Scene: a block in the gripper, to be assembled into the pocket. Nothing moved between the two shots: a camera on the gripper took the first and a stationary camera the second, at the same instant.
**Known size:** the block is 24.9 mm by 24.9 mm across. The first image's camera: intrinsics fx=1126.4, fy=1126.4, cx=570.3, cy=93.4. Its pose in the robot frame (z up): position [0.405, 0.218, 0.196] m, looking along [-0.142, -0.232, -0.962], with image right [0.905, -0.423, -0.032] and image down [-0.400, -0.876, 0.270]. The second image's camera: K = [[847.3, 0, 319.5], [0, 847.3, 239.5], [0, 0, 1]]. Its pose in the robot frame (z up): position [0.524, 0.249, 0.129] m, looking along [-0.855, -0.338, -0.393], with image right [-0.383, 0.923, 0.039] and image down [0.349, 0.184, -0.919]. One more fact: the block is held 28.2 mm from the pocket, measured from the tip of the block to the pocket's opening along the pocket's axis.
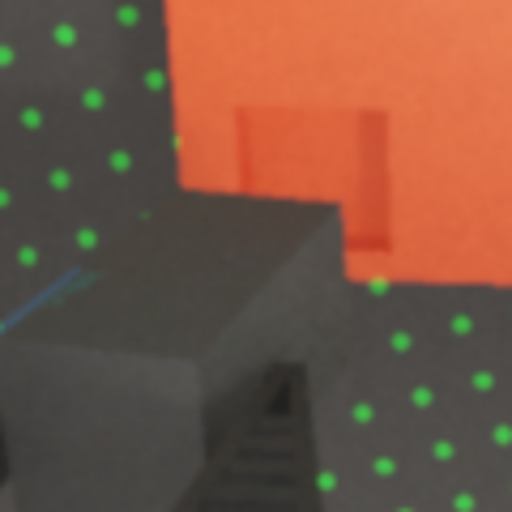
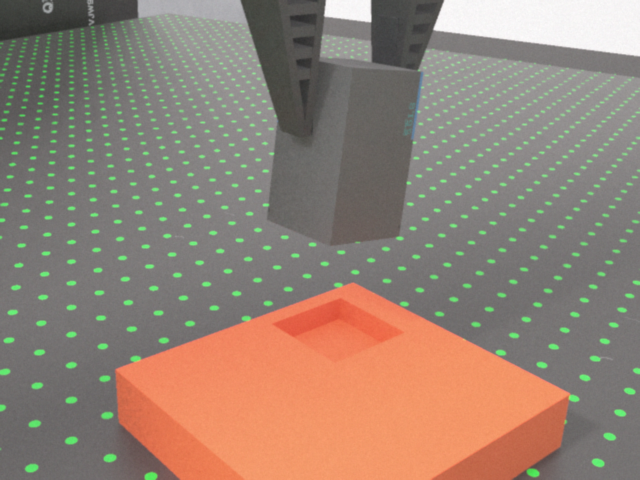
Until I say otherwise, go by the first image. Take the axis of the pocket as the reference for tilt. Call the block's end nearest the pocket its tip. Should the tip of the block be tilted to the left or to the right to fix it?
The tip should be tilted to the left.

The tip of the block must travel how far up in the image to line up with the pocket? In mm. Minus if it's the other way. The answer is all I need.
3.9

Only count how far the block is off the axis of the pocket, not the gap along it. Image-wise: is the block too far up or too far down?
Too far down

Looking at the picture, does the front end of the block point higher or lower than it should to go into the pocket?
higher

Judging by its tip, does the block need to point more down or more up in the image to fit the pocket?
down

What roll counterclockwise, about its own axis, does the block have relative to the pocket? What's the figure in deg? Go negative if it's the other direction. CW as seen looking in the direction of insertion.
0.0

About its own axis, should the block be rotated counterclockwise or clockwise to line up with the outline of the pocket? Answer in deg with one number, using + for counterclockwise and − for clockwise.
0.0
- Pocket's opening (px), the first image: (314, 180)
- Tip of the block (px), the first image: (268, 271)
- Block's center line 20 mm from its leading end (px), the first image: (202, 340)
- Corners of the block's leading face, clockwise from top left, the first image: (182, 186), (343, 201), (352, 354), (197, 336)
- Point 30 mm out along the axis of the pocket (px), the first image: (262, 251)
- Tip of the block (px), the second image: (332, 228)
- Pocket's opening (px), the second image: (337, 328)
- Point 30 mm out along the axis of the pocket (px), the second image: (343, 226)
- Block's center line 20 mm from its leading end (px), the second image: (342, 153)
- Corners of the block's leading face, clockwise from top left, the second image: (266, 219), (335, 213), (398, 237), (330, 246)
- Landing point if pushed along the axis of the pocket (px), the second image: (328, 322)
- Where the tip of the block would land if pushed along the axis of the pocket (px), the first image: (315, 202)

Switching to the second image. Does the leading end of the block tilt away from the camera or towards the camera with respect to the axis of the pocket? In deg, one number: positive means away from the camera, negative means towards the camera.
-7.9

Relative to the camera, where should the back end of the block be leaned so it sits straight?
Toward the camera

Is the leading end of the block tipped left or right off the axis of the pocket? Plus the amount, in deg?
4.3° left

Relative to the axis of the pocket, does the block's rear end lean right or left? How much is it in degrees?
4.3° right
